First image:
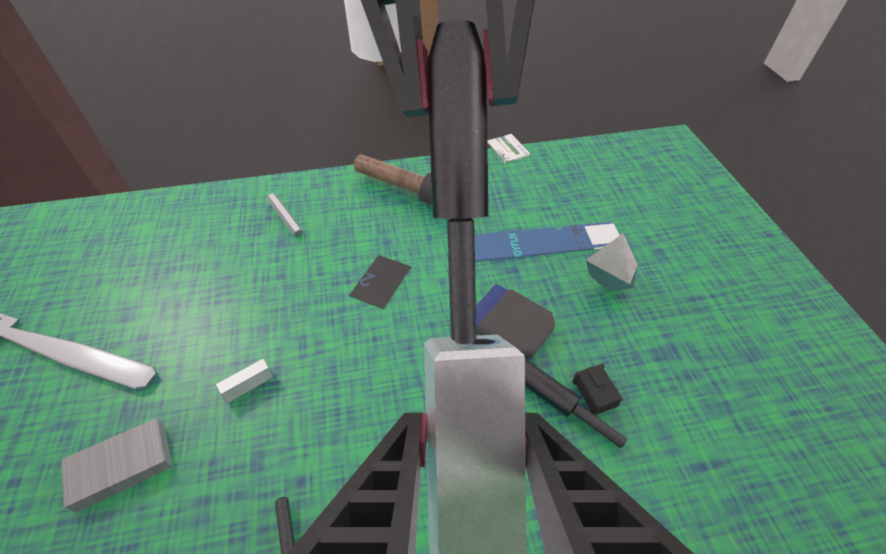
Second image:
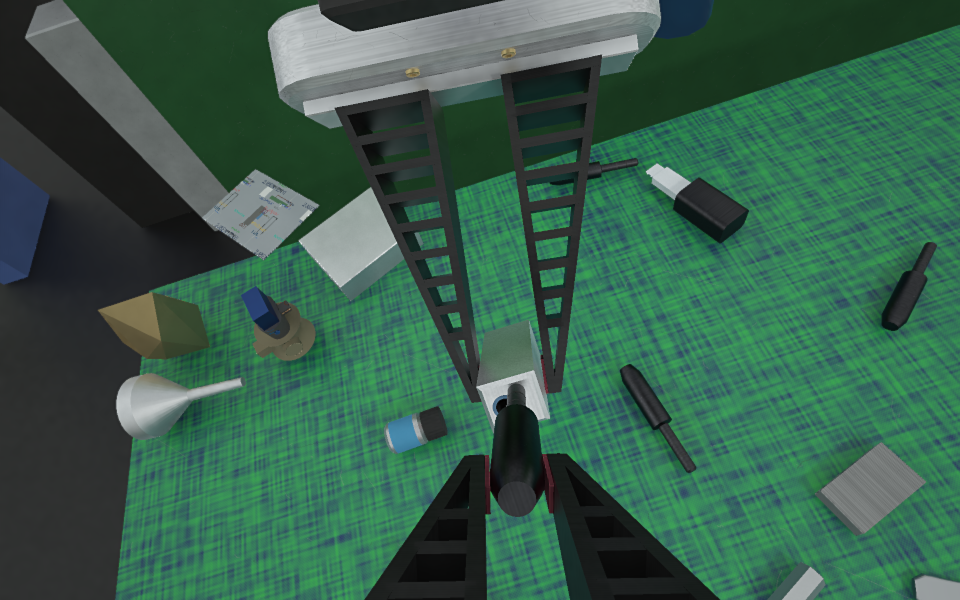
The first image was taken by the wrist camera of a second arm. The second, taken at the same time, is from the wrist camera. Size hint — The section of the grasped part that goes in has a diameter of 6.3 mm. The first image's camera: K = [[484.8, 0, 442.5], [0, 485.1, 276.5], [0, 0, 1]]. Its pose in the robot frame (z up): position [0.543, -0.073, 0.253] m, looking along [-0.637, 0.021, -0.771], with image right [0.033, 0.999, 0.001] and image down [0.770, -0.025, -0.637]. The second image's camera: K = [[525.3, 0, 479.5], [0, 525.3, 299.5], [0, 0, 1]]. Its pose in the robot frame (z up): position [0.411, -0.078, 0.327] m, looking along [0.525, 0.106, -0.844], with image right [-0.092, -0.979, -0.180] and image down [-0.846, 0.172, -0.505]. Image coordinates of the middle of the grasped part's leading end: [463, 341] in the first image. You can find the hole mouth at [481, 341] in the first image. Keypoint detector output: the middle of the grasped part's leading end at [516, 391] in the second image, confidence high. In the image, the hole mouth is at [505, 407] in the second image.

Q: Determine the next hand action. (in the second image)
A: Tilt the grasped part's back end 6° away from the viewer, pivoting on its leading end. Shift the grasped part 0.0038 m to the left and 0.0070 m away from the viewer. Then push it straight in.
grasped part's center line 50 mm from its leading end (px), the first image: [458, 127]
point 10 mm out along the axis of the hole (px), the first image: [481, 302]
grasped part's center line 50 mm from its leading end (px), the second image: [516, 455]
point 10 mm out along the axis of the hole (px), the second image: [505, 420]
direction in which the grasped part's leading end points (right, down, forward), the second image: [0.07, -0.16, 0.98]
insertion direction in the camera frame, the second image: [0.06, -0.26, 0.96]
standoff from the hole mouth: 0.0015 m
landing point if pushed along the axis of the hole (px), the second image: [516, 389]
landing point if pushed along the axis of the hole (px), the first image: [463, 347]
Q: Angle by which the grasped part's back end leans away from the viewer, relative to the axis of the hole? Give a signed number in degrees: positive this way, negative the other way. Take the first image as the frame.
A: -6
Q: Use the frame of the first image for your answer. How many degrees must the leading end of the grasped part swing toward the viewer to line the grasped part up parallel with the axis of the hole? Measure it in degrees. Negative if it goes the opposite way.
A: 6
